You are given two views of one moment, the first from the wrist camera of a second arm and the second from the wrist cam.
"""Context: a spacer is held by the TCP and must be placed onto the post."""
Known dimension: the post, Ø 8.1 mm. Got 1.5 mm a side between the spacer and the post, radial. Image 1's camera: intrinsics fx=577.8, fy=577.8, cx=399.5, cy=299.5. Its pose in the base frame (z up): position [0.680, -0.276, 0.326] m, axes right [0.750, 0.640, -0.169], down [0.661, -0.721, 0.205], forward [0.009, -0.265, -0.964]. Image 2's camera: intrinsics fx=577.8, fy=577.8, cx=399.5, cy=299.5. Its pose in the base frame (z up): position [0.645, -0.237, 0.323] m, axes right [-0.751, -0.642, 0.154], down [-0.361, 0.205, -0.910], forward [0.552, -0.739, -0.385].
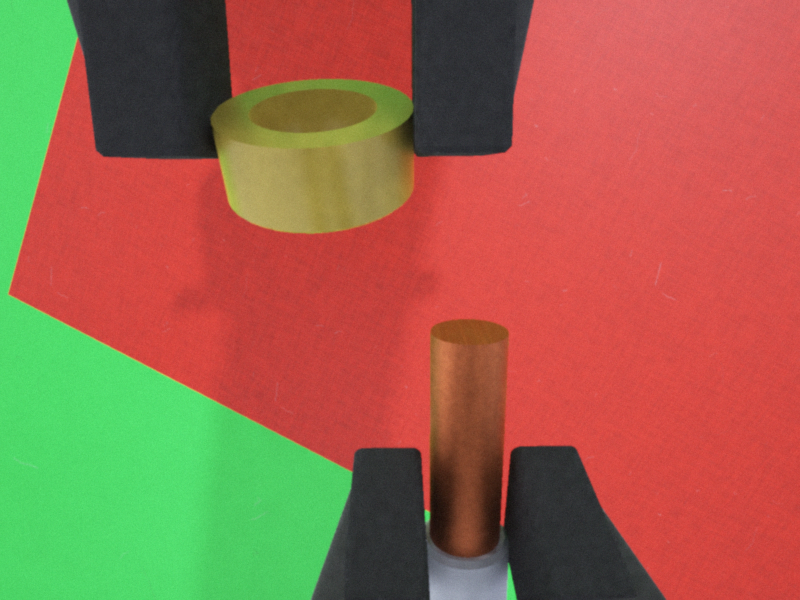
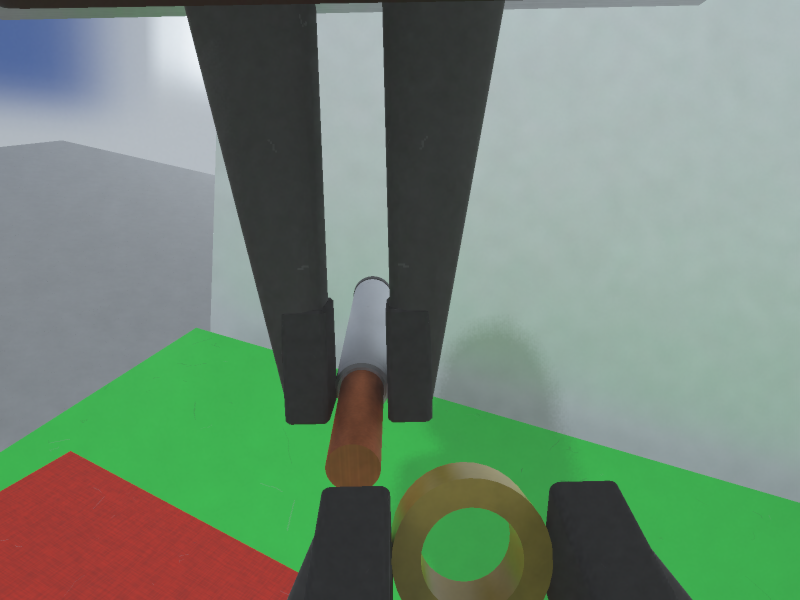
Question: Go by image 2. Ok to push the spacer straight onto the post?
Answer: Not yet. Swing the spacer's tail end 21° away from the camera, pivoting on its leading end. Move the spacer 14.4 mm left. Then guide it straight on.
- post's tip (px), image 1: [469, 331]
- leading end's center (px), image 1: [322, 187]
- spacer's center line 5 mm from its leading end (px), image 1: [316, 137]
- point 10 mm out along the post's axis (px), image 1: [471, 235]
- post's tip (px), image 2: [353, 468]
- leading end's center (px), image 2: [463, 534]
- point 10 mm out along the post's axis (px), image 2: [347, 514]
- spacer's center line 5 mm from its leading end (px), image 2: [469, 550]
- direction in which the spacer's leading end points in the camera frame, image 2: [-0.02, 0.04, 1.00]
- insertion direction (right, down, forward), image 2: [-0.01, -0.32, 0.95]
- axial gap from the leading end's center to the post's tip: 14.8 mm
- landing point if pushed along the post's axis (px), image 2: [452, 462]
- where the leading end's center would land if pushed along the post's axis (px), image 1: [329, 334]
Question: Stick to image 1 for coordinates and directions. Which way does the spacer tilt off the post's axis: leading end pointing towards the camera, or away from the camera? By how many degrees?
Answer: away, 21°
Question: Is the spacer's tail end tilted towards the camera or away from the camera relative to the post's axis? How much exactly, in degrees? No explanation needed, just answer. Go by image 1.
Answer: towards, 21°
